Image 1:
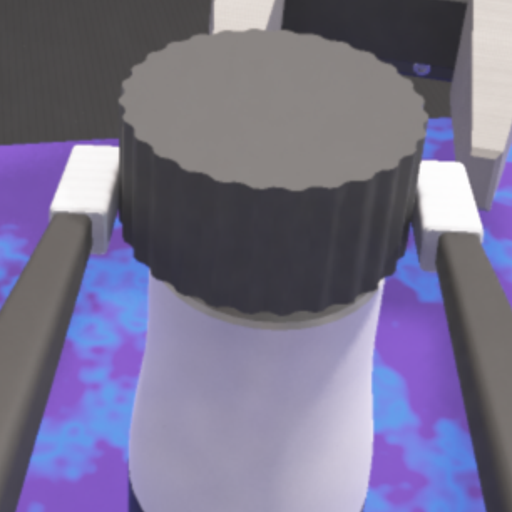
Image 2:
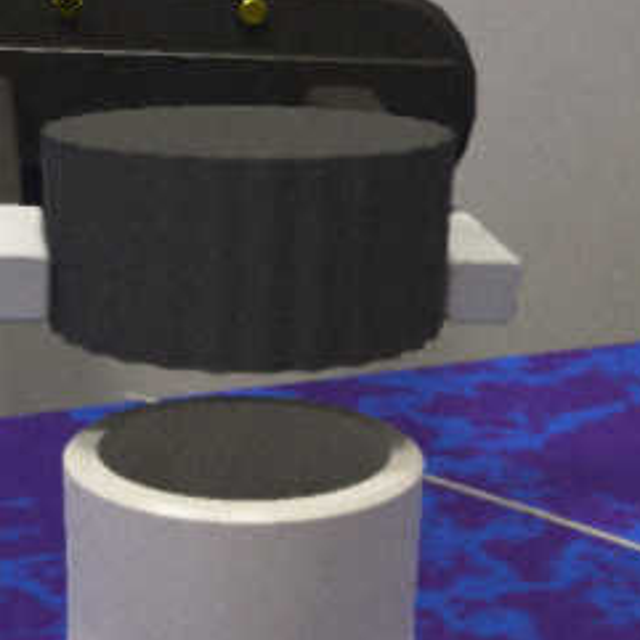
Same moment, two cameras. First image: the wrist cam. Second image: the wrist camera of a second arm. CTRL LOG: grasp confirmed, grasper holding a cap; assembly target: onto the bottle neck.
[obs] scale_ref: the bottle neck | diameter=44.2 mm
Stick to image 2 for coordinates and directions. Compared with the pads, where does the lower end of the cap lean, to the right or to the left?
Right

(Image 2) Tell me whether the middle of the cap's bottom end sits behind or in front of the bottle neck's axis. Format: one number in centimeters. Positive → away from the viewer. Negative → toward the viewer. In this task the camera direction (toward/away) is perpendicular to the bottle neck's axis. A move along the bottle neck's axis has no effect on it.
1.0

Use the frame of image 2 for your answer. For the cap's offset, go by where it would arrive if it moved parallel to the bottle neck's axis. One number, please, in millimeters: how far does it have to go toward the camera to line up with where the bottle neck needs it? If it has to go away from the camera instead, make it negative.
+10 mm
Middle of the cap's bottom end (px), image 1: (263, 216)
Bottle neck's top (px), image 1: (268, 243)
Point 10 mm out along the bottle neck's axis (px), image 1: (272, 200)
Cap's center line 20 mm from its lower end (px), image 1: (271, 118)
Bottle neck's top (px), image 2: (243, 446)
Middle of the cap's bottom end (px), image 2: (244, 318)
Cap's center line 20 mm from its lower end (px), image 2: (247, 157)
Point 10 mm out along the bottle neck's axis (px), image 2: (244, 369)
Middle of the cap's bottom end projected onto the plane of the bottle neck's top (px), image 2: (243, 420)
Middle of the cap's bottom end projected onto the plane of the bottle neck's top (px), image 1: (257, 278)
